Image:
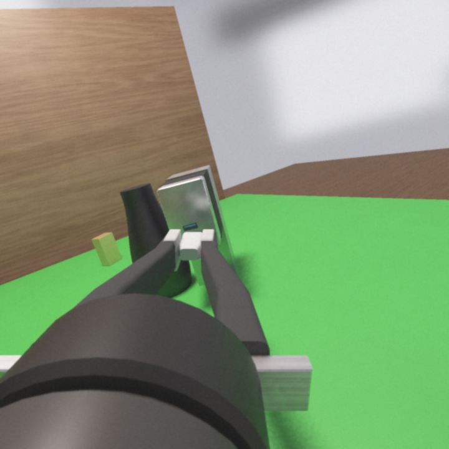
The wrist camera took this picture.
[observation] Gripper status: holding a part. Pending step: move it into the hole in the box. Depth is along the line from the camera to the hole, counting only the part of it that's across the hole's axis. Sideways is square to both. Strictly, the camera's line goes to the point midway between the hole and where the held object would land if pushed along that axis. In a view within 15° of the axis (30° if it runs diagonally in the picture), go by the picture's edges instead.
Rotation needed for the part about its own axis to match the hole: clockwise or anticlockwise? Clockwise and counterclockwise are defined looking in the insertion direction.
anticlockwise
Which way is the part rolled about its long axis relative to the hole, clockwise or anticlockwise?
clockwise
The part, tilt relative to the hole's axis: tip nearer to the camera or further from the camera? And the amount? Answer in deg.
0.0 deg
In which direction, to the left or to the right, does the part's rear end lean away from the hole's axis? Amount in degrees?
0.0 deg
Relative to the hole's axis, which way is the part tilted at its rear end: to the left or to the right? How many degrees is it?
0.0 deg
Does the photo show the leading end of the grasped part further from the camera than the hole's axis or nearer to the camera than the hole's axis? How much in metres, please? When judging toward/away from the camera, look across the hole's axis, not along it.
nearer, 0.0064 m
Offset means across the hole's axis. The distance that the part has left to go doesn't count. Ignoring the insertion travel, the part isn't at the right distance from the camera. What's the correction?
Move it farther from the camera.
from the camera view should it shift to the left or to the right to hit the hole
to the left
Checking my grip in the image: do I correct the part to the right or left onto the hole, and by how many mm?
Left, 5.5 mm
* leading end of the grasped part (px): [195, 233]
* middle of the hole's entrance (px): [190, 227]
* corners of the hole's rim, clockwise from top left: [182, 226], [196, 222], [198, 227], [184, 231]
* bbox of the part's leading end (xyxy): [187, 230, 203, 236]
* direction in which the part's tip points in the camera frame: [0.00, -0.28, 0.96]
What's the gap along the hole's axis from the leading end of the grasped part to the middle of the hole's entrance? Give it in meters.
Hard to tell at this size: probably 0.0260 to 0.0510 m. A closer look would settle it.
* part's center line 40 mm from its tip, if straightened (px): [189, 254]
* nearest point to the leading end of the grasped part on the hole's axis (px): [185, 239]
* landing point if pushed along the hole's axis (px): [198, 222]
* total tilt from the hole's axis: 0.0 deg
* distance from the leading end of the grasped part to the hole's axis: 0.0084 m
